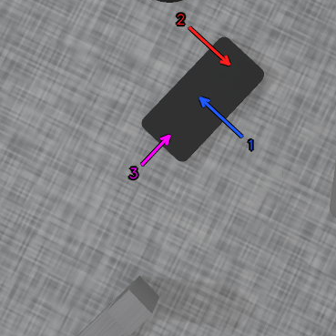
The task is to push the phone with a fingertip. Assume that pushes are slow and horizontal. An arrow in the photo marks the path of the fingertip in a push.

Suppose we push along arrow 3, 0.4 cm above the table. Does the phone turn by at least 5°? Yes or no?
No
